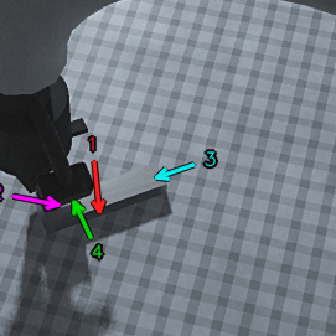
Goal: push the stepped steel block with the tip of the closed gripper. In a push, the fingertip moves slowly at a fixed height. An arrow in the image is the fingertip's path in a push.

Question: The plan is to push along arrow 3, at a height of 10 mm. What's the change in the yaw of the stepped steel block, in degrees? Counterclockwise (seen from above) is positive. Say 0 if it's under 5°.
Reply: 0
